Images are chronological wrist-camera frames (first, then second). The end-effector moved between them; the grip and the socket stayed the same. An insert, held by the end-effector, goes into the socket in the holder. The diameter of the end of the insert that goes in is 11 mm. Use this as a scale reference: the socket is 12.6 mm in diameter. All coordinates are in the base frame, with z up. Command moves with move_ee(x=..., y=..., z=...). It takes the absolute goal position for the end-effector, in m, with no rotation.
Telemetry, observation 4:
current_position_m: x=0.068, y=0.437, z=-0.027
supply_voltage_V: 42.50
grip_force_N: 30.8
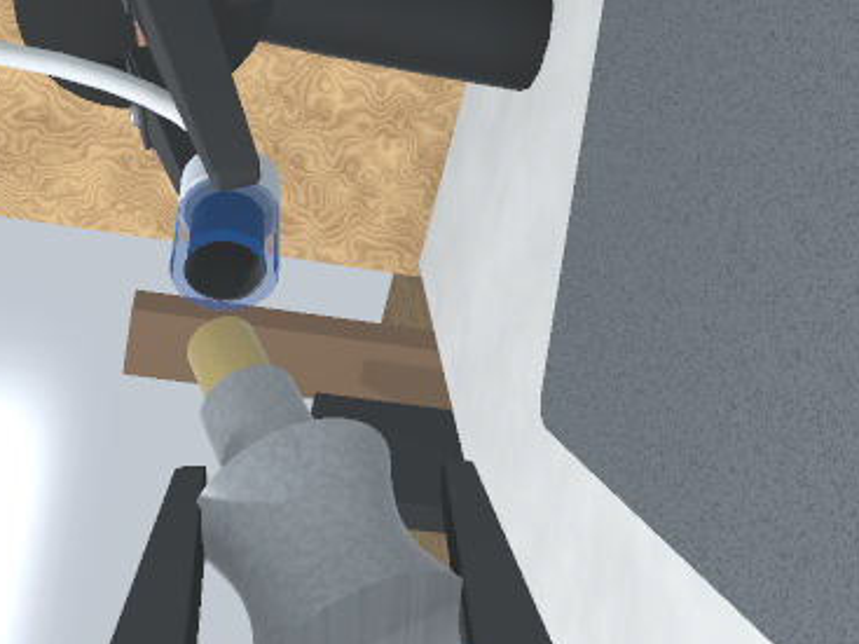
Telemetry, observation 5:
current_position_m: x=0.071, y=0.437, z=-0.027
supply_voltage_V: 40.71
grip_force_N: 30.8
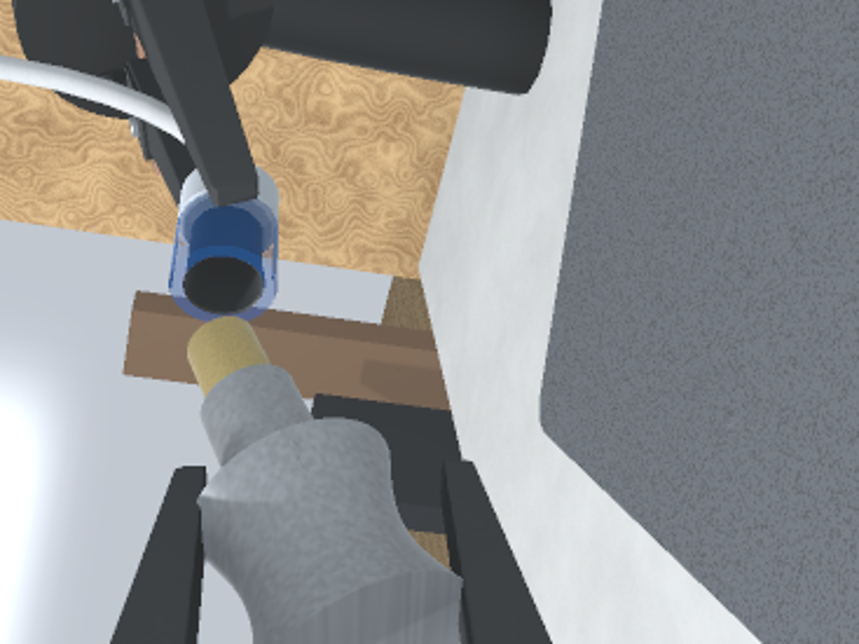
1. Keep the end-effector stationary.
move_ee(x=0.071, y=0.437, z=-0.027)
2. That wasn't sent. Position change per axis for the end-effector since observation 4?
x=0.003, y=0.000, z=0.000
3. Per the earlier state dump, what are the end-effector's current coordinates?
x=0.071, y=0.437, z=-0.027
